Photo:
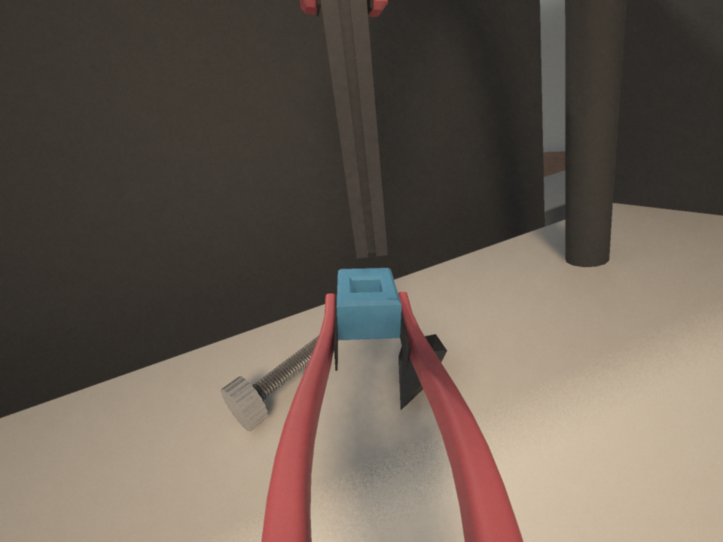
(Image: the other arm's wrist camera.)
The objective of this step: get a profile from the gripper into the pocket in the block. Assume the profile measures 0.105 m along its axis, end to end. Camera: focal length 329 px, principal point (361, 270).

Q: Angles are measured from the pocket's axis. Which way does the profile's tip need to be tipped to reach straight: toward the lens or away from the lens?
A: Toward the lens, by 7°.
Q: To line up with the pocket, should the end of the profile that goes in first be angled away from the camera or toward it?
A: toward
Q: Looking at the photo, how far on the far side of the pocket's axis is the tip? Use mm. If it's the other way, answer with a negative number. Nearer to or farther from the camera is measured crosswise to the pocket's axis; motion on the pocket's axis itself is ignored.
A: 0.3
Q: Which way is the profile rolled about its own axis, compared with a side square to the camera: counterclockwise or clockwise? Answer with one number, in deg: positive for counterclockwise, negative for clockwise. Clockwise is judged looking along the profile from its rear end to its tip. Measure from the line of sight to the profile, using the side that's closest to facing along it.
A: 1
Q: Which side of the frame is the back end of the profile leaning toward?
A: Left
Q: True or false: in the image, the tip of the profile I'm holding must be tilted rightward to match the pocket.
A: False
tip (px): (371, 249)
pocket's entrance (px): (367, 283)
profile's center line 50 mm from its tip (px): (359, 145)
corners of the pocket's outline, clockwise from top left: (352, 277), (380, 277), (383, 290), (352, 291)
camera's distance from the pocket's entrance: 17.3 cm
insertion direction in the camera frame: [0.01, 0.91, 0.42]
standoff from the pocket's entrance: 19.2 mm
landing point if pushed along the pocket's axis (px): (371, 283)
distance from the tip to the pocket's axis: 2.1 mm
